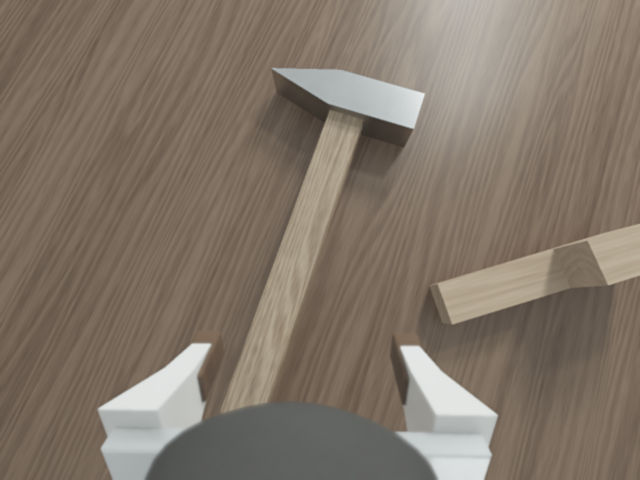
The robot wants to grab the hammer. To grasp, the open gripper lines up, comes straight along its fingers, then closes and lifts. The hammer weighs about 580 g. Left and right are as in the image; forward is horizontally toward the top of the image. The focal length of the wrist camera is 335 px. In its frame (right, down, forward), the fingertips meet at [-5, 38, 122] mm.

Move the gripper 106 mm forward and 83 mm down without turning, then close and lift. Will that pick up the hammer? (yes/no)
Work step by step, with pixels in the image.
Open fingertips: [269, 165] and [360, 165]
Their height above the table: 27 mm
Way in: clear.
Between the pads: nothing. They close 5 mm short of it.
Answer: no

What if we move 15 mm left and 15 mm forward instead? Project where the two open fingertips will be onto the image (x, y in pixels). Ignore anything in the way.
[185, 300] and [348, 302]

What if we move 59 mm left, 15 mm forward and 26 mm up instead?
[5, 300] and [207, 303]

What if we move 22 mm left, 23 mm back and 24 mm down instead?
[184, 393] and [329, 395]

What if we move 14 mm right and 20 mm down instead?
[270, 338] and [415, 339]
